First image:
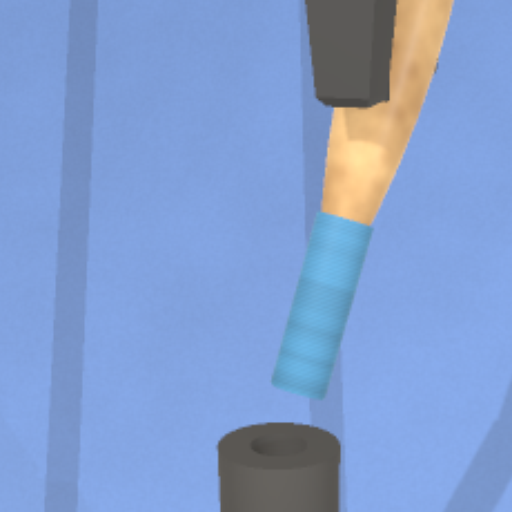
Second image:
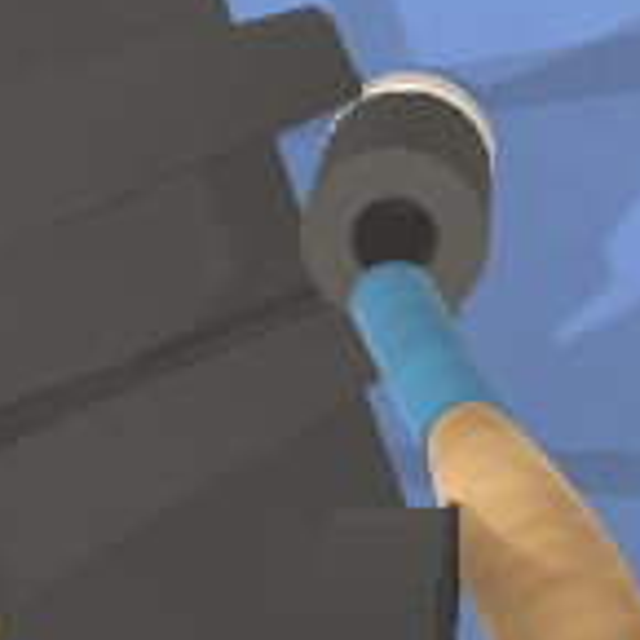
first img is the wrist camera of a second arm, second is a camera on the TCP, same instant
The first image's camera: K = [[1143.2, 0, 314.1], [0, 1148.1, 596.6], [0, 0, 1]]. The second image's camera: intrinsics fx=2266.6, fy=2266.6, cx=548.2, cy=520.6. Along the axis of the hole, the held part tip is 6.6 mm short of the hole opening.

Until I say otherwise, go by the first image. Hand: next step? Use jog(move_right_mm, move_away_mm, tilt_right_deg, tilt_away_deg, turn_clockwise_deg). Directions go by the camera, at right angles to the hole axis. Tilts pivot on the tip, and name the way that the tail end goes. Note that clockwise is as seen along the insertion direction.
jog(-2.1, 0.7, -16, -14, 0)
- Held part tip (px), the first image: (297, 391)
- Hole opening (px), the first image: (278, 445)
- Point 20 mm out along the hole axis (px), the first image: (276, 266)
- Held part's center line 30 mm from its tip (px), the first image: (376, 109)
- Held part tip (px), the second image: (391, 298)
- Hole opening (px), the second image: (394, 239)
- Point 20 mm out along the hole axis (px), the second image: (377, 335)
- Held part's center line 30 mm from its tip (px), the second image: (519, 533)
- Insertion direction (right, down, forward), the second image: [0.00, -0.43, 0.90]
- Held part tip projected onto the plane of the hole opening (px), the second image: (397, 268)
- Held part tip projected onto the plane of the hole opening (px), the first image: (297, 447)

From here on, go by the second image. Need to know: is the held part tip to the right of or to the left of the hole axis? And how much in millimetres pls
Right, 1 mm
